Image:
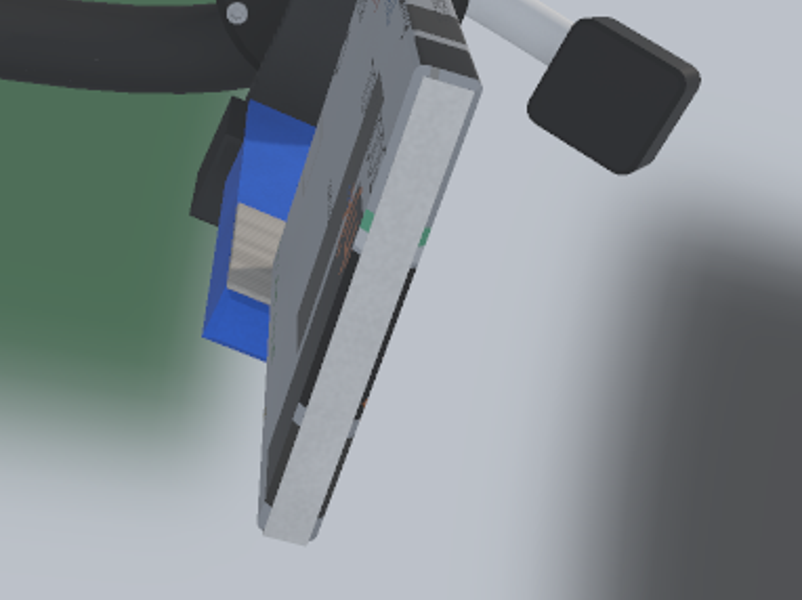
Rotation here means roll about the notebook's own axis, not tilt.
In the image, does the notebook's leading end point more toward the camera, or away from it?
toward

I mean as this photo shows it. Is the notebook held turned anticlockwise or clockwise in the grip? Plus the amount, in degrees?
anticlockwise, 7.4 deg
